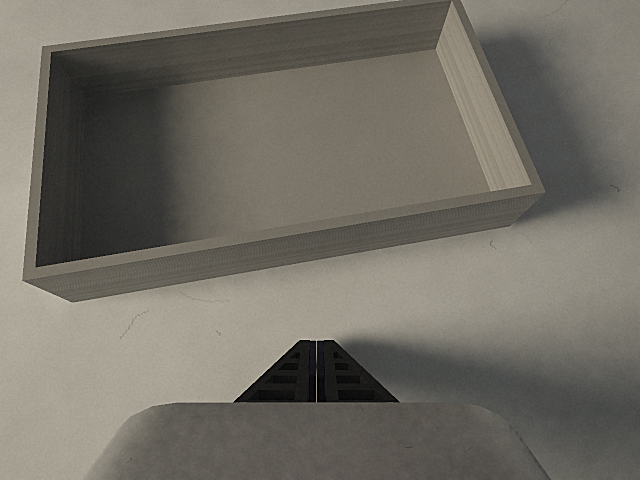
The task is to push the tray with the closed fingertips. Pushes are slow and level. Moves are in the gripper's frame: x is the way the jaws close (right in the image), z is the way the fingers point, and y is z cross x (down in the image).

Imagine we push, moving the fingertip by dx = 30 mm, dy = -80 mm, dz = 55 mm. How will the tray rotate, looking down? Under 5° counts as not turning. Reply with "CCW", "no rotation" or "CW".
CCW

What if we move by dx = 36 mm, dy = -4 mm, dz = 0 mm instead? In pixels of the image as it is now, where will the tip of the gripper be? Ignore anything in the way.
(412, 345)
